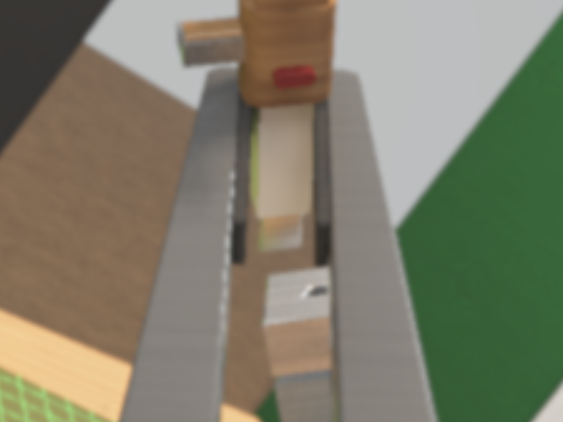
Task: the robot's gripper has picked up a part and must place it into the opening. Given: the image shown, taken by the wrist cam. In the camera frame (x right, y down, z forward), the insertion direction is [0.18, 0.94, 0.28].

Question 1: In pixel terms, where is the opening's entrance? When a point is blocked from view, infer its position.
[324, 289]
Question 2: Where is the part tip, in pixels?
[279, 242]
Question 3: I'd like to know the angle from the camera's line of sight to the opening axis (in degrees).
62.9°
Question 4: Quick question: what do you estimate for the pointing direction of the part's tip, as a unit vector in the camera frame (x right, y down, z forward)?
[-0.01, 0.82, 0.57]
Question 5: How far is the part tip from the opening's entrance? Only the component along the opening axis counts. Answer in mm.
8.7 mm
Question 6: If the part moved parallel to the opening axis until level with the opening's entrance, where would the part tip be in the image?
[291, 305]
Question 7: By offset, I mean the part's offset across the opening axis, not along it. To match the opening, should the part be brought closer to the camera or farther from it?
Farther
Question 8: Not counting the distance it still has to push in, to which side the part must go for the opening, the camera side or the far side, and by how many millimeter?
To the far side, 2.7 mm.
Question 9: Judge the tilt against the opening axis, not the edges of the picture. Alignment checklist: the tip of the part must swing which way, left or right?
right
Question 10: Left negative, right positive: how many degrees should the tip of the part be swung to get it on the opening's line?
9.5°
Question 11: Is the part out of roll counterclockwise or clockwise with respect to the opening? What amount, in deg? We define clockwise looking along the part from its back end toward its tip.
Can't tell exactly from this view: somewhere between 8.0° counterclockwise and 37.0° counterclockwise. I'd look again from closer, or from another side.
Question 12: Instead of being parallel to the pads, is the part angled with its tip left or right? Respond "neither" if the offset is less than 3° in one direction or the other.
neither
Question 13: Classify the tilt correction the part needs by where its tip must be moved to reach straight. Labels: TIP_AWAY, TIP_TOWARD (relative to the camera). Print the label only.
TIP_TOWARD
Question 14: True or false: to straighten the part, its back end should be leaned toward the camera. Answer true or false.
false
